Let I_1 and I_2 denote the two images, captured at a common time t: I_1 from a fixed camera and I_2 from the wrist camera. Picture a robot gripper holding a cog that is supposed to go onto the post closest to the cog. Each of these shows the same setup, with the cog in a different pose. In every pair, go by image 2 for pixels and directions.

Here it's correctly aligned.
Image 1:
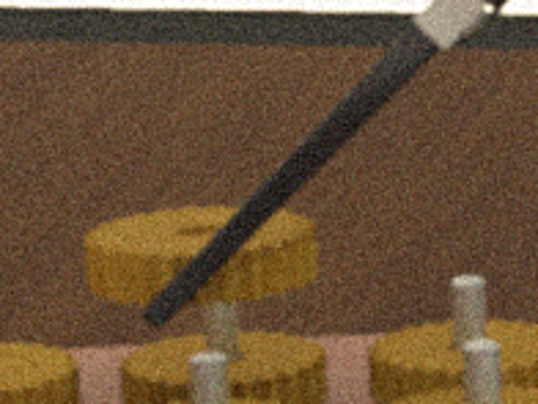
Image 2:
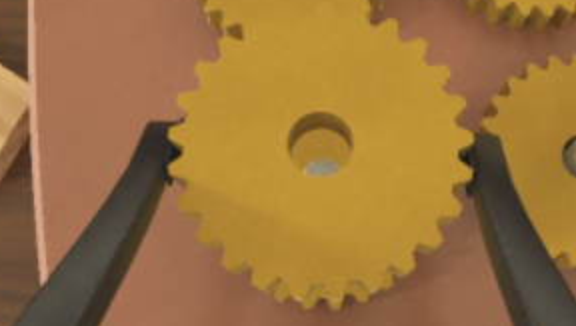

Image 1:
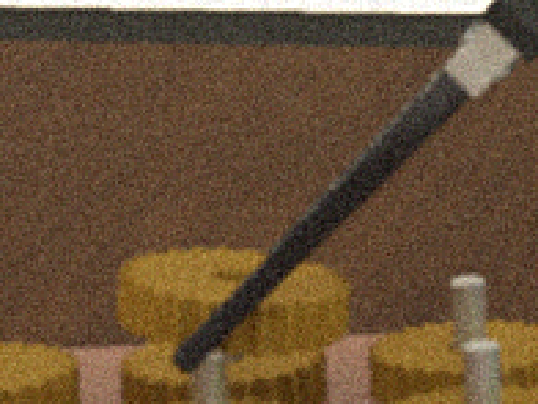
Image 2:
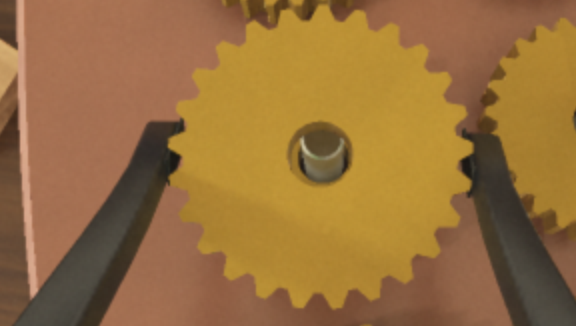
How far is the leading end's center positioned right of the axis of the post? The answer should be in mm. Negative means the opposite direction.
-0.1
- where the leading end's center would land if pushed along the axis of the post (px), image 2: (321, 169)

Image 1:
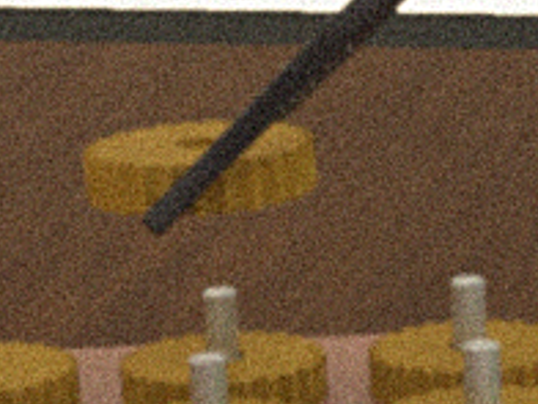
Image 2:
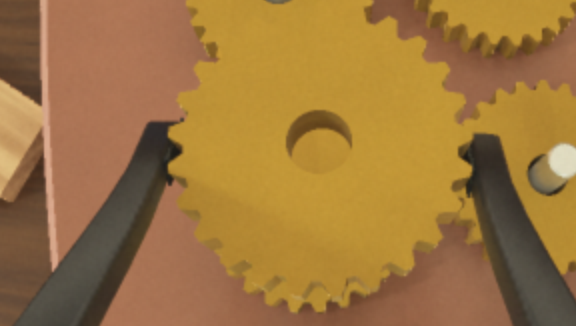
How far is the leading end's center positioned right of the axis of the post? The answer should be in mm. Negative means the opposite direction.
+5.3
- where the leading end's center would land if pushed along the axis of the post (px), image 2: (326, 196)

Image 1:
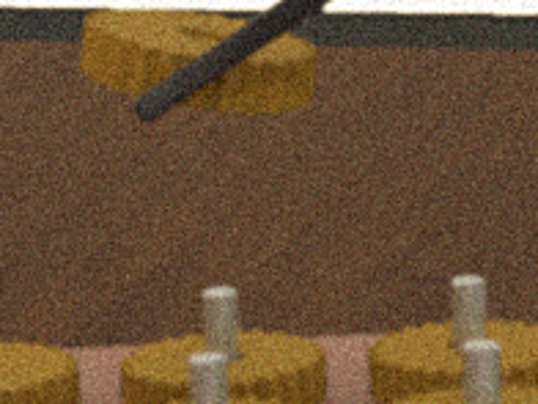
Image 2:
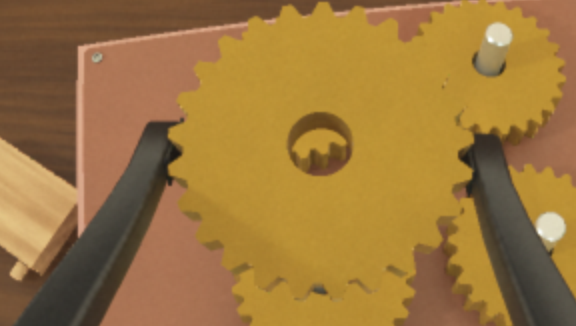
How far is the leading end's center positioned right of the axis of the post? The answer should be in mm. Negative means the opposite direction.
-0.9
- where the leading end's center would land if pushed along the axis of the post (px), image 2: (320, 261)

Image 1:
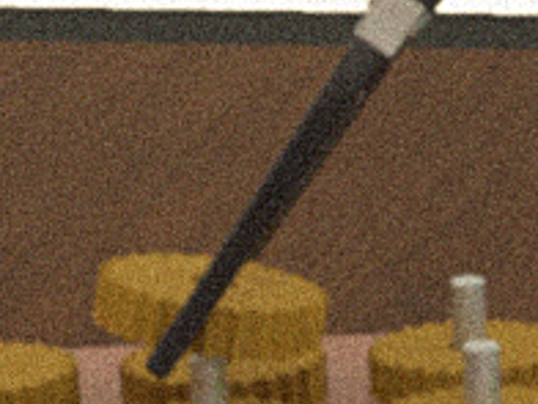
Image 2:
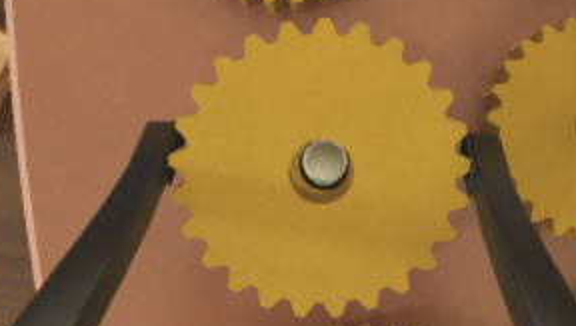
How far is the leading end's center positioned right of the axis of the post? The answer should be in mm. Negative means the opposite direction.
-1.3
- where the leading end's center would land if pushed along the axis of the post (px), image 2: (319, 164)
